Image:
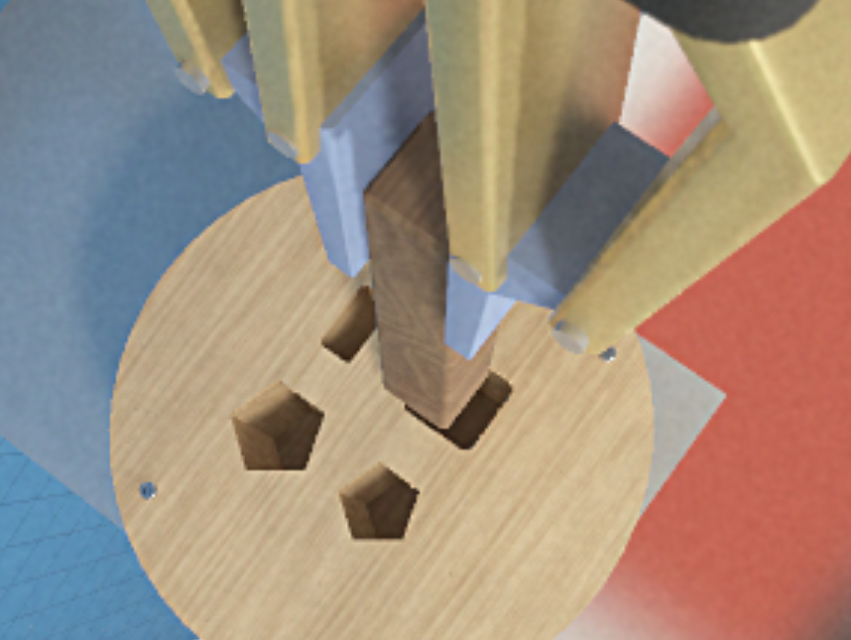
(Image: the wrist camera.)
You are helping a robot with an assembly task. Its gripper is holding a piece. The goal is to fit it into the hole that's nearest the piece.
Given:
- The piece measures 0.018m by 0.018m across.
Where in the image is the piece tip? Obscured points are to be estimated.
[436, 379]

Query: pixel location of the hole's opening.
[458, 396]

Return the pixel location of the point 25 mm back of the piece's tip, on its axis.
[438, 342]

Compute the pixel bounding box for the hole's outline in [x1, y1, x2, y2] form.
[400, 340, 515, 453]

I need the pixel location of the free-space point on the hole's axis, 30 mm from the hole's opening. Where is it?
[448, 370]

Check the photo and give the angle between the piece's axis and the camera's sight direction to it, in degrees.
17

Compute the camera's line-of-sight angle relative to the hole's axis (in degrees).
11

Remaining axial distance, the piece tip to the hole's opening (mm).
Unclear when looking along the axis: roughly 0 to 23 mm. A look from the side would help.

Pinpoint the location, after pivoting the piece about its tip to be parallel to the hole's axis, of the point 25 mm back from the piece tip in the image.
[425, 355]

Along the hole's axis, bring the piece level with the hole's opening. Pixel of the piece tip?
[436, 380]

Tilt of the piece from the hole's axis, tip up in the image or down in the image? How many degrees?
6° down

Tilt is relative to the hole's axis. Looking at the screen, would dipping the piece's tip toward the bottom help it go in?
No

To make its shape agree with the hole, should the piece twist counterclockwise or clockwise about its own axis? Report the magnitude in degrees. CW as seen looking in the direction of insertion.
0°

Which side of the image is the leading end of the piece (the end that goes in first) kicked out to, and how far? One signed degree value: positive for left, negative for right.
6°

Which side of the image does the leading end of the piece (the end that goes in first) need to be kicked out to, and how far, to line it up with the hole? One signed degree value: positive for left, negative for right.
-6°

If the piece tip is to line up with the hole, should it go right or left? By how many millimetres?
4.9 mm right

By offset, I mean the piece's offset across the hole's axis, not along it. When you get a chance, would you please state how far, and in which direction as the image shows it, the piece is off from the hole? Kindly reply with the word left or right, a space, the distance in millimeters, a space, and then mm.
left 4.9 mm

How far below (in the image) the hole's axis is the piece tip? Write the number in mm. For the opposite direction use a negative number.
-3.7
